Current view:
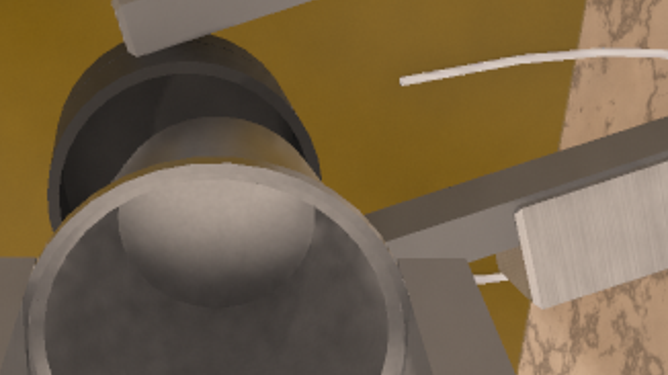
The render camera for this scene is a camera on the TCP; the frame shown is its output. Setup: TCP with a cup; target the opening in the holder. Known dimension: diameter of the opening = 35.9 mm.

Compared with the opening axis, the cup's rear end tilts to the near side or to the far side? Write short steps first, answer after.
If it were straight, the cup would be seen about 19° from end-on
It's seen about 23° from end-on
Its rear end leans 23 - 19 = 4° to the far side, so its leading end points to the near side
=> Far side

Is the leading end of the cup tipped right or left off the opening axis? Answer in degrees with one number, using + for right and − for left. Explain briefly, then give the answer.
Leading end at (216, 217)
30 mm back along its center line: (215, 323)
If it were straight, that would be at (237, 302)
The difference has a component of 25.7 px left
At about 9.1 px/mm, that's 25.7 / 9.1 = 2.8 mm
Its rear end leans asin(2.8 / 30) = 5° that way, so its leading end points right
=> 5

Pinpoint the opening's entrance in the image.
(185, 198)

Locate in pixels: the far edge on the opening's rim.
(210, 312)

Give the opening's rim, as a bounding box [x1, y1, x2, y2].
[59, 74, 309, 314]

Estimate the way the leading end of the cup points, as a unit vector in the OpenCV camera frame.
[0.02, -0.44, 0.90]

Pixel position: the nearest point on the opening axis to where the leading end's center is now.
(190, 227)

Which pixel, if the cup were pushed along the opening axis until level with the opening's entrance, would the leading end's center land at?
(209, 189)

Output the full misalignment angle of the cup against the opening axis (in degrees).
7°
